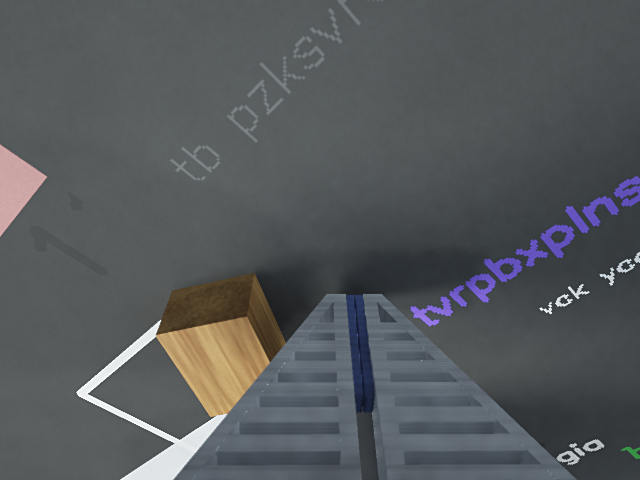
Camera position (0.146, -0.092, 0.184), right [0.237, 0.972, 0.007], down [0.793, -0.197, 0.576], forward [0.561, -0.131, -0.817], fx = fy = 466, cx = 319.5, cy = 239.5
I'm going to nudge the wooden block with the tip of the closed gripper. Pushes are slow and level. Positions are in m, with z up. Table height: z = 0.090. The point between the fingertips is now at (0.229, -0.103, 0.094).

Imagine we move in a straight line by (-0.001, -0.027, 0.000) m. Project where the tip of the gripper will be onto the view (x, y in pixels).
(251, 317)

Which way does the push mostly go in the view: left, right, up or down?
left

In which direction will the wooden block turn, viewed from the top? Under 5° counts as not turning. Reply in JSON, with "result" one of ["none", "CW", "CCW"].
{"result": "CCW"}
